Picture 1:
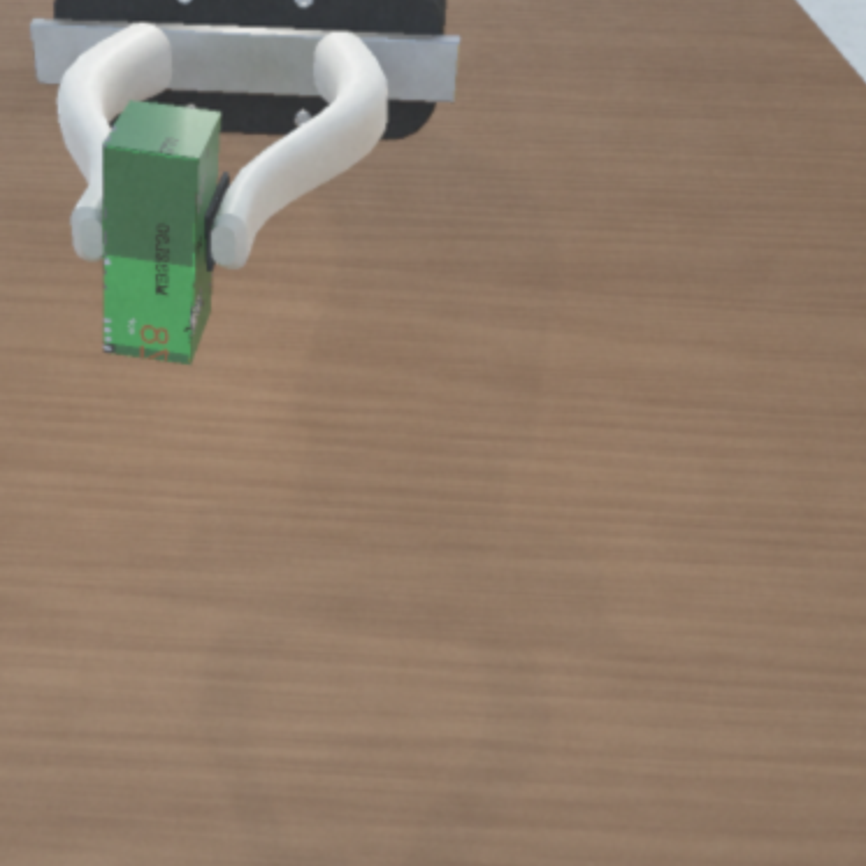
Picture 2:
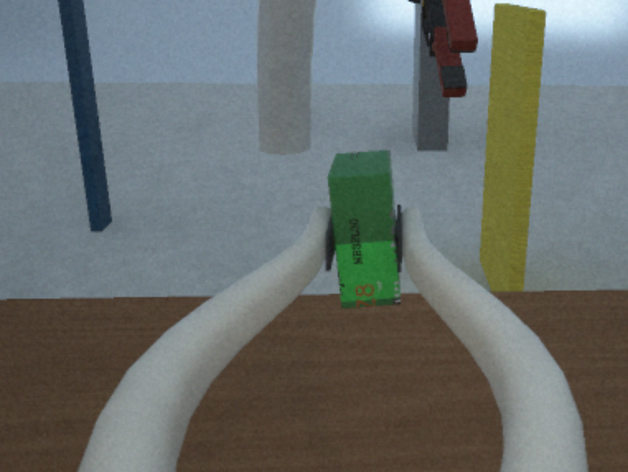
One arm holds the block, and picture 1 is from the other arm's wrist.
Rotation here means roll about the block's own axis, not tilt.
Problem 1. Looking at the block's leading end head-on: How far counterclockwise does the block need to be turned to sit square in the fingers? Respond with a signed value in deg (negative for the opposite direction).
+5.1
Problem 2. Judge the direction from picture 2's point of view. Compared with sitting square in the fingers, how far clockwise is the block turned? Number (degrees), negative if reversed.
-5.1
